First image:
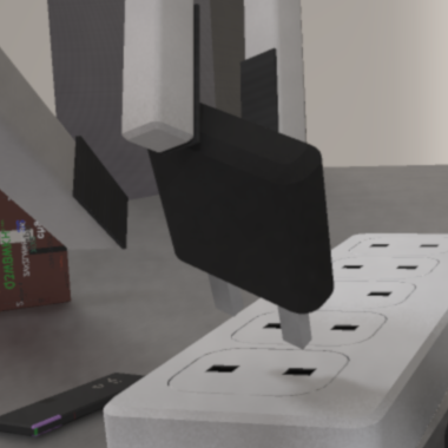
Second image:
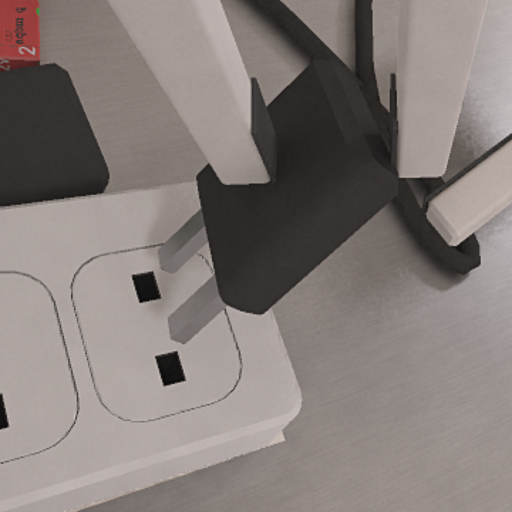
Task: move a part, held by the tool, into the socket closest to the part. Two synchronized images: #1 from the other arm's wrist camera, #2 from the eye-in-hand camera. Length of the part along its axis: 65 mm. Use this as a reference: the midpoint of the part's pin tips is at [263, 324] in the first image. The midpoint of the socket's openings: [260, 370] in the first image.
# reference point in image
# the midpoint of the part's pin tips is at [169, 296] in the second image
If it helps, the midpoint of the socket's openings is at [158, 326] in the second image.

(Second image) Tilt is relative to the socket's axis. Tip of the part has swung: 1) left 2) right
1
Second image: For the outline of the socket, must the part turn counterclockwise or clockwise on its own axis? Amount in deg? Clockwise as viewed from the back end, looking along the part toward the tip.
counterclockwise, 17°
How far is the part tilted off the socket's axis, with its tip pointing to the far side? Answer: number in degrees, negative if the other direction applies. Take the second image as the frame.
-29
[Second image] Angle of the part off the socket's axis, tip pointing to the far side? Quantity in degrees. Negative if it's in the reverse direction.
-29
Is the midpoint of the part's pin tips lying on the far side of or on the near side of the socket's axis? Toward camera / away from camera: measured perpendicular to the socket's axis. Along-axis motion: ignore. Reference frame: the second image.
far side
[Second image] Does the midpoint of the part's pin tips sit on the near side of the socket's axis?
no
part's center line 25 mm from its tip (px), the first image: [251, 258]
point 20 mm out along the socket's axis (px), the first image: [254, 297]
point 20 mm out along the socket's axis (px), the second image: [175, 292]
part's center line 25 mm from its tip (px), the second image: [239, 230]
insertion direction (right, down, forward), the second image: [-0.42, 0.53, 0.74]
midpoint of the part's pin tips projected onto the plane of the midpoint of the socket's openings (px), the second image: [158, 318]
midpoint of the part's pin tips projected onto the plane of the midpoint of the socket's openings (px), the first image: [267, 371]
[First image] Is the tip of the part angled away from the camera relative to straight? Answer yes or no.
yes
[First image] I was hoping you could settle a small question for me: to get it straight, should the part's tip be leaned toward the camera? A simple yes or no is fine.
Yes
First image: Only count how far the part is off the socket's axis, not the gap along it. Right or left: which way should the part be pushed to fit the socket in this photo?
It should be pushed to the left.
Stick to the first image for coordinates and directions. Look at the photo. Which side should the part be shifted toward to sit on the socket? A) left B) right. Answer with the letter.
A
